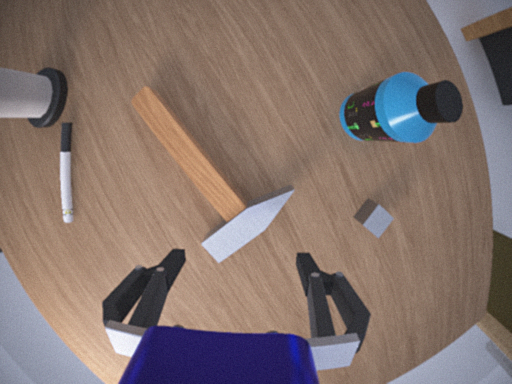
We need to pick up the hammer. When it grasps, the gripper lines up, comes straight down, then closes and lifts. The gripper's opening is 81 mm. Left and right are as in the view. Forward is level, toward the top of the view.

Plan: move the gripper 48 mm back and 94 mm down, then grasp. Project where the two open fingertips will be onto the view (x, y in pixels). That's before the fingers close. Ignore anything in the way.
(211, 255) and (281, 257)

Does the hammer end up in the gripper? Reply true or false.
false

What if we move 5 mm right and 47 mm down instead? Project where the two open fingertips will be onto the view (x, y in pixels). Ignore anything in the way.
(204, 232) and (293, 234)

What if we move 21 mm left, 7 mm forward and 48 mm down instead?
(177, 224) and (265, 227)
